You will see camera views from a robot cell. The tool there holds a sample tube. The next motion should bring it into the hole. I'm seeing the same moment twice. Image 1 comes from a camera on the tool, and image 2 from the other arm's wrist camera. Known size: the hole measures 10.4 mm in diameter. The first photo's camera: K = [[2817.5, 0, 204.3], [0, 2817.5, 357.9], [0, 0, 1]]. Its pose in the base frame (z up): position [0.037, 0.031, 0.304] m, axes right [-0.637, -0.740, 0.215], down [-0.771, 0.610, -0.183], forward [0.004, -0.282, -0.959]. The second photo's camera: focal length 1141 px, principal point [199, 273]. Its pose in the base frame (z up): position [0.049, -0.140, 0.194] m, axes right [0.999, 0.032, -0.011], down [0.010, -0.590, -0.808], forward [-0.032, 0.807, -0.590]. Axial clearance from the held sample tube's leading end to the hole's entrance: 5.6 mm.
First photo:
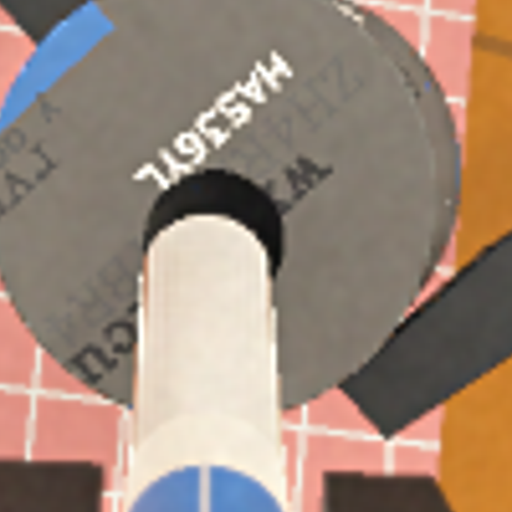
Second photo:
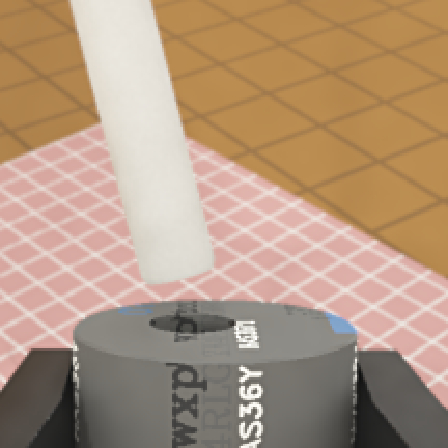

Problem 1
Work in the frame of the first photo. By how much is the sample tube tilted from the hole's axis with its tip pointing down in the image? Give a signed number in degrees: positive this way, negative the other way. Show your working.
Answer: Tip at [206, 272]
30 mm back along its center line: [206, 414]
If it were straight, that would be at [140, 309]
The difference has a component of 105.3 px down in the image
At about 16.31 px/mm, that's 105.3 / 16.31 = 6.5 mm
Its back end leans asin(6.5 / 30) = 13° that way, so its tip points up in the image
Answer: -13
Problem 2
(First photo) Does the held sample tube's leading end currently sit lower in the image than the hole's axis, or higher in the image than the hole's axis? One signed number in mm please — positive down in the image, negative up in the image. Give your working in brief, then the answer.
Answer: Tip at [206, 272], hole at [214, 240]
Gap along the axis ≈ 5.6 mm
Pushed straight in, it lands at [216, 267]
Its miss has a component of 26.1 px down in the image
Scale that way ≈ 13.65 px/mm
Offset = 26.1 / 13.65 = 1.9 mm
Answer: 1.9
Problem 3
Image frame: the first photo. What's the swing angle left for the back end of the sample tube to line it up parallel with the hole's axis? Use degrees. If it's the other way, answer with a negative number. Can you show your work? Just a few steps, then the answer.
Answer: Tip at [206, 272]
30 mm back along its center line: [206, 414]
If it were straight, that would be at [140, 309]
The difference has a component of 63.6 px right
At about 16.24 px/mm, that's 63.6 / 16.24 = 3.9 mm
Its back end leans asin(3.9 / 30) = 7° that way, so its tip points left
Answer: 7
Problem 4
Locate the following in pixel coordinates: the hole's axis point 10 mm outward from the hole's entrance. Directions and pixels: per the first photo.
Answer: [195, 250]
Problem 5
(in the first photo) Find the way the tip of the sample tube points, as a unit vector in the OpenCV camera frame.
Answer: [0.00, -0.32, 0.95]
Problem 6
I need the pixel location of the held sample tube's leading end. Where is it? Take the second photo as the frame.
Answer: [180, 275]
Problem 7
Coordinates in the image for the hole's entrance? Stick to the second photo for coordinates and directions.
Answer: [192, 323]
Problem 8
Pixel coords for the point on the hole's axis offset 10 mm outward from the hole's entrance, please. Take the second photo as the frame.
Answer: [192, 240]
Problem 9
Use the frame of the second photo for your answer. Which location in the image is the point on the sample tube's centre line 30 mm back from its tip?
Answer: [116, 27]
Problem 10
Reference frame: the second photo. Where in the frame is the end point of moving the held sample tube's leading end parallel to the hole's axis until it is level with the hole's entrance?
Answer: [179, 320]
